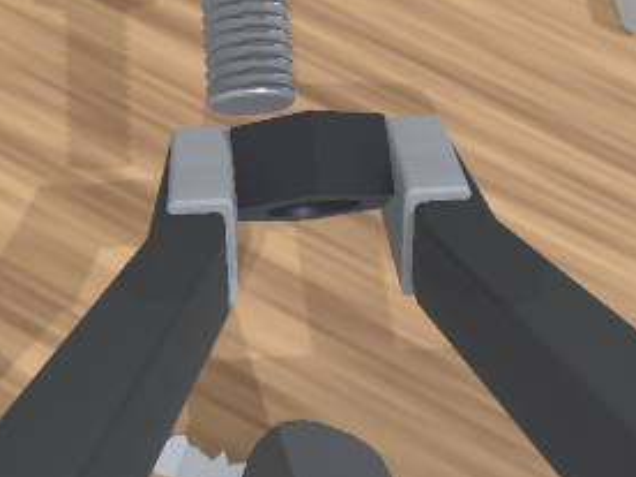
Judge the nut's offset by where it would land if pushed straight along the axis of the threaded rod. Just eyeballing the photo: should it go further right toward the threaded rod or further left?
It should go further left.
